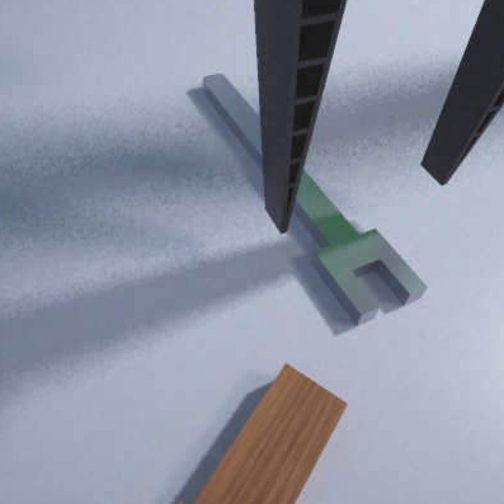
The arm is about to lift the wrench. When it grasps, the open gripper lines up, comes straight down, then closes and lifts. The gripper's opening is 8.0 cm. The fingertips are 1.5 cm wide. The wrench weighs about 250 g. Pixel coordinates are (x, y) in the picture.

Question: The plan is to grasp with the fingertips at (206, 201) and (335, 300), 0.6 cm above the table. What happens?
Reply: A finger hits the wrench on the way in.
